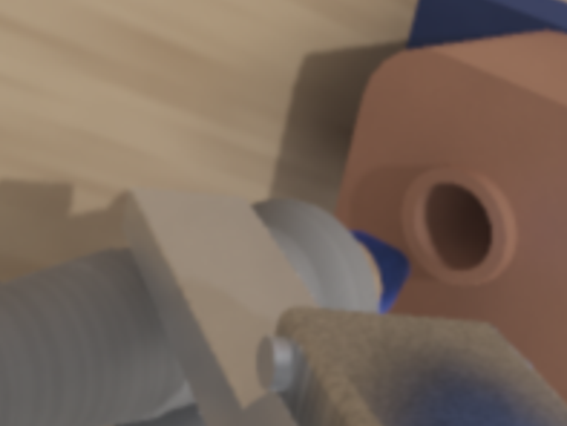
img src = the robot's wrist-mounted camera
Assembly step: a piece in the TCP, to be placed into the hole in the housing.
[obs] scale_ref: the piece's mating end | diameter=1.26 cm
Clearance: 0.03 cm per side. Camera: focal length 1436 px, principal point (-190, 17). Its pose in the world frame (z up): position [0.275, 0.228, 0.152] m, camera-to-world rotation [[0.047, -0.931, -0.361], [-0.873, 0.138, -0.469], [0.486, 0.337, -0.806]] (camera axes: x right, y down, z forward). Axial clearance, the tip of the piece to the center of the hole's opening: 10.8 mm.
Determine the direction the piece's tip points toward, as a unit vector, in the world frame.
[-0.06, -1.00, 0.00]

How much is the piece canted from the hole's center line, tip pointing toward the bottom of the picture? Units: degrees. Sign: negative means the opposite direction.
0

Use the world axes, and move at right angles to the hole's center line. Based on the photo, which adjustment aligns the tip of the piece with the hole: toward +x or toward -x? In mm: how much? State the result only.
4.4 mm +x

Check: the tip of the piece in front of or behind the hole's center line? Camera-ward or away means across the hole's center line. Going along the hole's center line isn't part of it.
behind

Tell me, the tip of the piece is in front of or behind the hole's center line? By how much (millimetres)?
2.9 mm behind

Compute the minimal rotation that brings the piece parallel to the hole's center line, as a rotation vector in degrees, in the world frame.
[0, 0, 0]

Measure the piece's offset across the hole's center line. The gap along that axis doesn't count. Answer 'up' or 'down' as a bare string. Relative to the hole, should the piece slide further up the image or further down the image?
up

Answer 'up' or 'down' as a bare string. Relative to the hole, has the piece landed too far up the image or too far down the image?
down

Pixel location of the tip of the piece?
(395, 264)

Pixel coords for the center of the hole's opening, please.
(452, 226)

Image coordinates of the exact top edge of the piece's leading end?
(389, 247)

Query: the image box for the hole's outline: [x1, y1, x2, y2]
[413, 182, 492, 271]

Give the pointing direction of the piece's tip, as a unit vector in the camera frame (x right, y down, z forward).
[0.87, -0.09, 0.49]

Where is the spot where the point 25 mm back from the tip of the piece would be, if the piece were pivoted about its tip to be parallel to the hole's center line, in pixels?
(272, 296)

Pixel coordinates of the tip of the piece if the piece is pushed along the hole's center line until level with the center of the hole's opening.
(443, 252)
